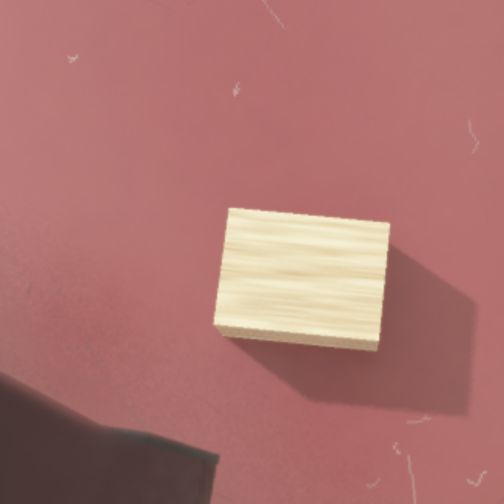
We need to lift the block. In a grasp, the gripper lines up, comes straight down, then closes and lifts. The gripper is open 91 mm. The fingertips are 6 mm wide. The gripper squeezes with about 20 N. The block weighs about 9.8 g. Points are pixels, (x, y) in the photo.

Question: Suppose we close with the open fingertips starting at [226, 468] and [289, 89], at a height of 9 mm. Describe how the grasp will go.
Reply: It's held firmly, and lifts cleanly.
